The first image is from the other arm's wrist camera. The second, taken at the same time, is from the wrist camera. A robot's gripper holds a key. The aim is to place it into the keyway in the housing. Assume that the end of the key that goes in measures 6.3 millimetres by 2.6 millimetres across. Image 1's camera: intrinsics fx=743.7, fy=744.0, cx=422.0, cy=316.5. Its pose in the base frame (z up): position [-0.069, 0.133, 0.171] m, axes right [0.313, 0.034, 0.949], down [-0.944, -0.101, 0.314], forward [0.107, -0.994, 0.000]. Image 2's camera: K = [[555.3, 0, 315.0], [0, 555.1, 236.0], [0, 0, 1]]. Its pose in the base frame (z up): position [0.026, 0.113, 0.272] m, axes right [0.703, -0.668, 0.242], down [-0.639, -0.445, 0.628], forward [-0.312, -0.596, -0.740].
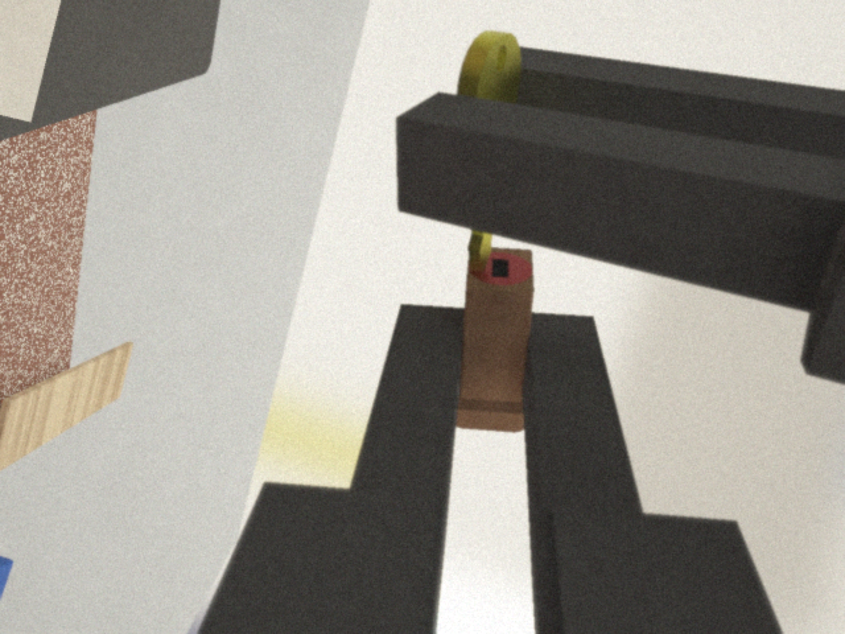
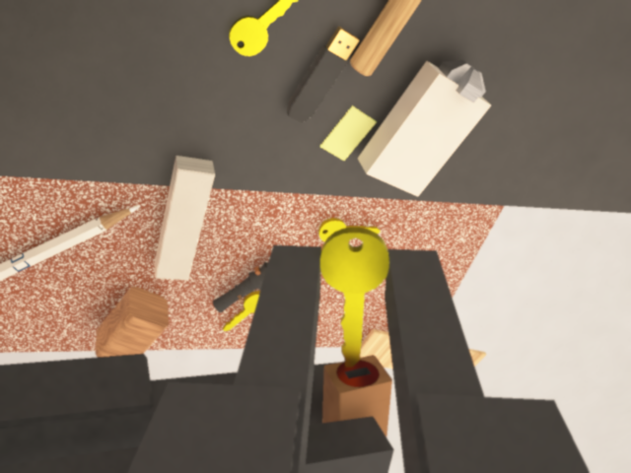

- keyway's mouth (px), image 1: (500, 268)
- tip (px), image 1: (477, 268)
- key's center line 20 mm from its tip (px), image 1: (484, 170)
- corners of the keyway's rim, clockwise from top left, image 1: (492, 258), (508, 259), (508, 278), (491, 277)
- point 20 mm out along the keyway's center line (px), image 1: (508, 170)
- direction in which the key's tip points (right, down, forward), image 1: [-0.02, 0.83, 0.56]
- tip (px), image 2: (348, 364)
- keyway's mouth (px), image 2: (357, 373)
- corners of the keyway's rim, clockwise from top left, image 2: (344, 372), (366, 367), (371, 374), (348, 379)
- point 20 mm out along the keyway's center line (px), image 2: (361, 313)
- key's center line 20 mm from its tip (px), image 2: (352, 305)
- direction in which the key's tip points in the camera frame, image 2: [-0.02, 0.90, 0.43]
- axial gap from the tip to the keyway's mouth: 0.2 mm
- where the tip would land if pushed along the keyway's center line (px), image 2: (348, 364)
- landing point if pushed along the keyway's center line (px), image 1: (477, 269)
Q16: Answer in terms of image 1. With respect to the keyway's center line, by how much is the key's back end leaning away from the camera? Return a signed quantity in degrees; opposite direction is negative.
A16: 0
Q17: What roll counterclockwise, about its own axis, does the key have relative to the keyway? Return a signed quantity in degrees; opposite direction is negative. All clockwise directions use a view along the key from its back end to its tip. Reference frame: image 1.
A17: -23
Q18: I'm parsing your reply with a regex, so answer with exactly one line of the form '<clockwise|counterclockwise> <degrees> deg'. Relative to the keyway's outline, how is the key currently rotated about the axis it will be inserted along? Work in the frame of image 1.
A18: clockwise 23 deg
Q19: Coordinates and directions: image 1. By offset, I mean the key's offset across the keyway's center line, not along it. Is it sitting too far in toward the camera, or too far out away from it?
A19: Too far in toward the camera
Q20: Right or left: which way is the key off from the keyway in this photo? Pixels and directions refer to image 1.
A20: It's off to the left.
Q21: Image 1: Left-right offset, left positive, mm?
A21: 4.3 mm
